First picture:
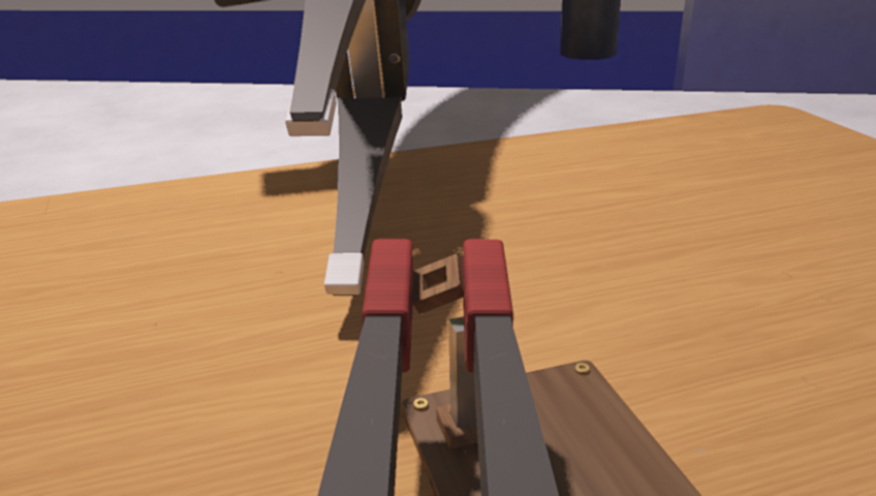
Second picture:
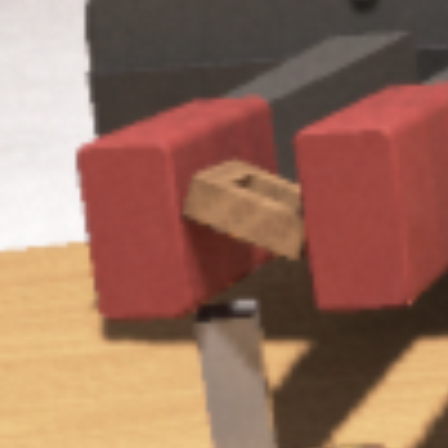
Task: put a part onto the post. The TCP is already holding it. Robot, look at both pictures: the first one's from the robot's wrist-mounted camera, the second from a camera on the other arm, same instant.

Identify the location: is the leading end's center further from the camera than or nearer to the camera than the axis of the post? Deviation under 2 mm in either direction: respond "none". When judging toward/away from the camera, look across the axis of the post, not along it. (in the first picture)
none
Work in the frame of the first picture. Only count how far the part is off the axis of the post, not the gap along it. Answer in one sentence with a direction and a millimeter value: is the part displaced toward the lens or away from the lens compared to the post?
It is displaced 1.5 mm away from the lens.
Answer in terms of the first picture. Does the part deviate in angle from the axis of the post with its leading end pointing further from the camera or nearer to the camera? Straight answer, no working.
Further
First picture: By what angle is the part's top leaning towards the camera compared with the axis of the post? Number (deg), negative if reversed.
+8
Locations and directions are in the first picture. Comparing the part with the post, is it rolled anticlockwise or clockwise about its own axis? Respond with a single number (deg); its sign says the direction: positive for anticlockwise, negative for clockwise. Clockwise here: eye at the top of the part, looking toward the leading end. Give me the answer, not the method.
-17
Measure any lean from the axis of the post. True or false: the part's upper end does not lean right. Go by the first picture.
true
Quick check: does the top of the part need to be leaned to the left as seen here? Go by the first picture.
No.
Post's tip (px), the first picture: [463, 323]
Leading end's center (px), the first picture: [441, 290]
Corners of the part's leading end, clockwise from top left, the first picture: [418, 283], [463, 265], [466, 297], [419, 315]
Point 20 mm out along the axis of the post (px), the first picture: [463, 258]
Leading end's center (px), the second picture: [258, 229]
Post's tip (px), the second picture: [225, 311]
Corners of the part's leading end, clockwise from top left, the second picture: [179, 215], [222, 196], [333, 242], [296, 263]
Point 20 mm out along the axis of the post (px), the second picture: [200, 133]
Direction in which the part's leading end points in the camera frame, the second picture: [-0.34, 0.90, 0.27]
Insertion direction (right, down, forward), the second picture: [0.09, 0.94, 0.32]
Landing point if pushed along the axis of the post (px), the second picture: [270, 314]
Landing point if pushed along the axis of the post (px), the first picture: [442, 320]
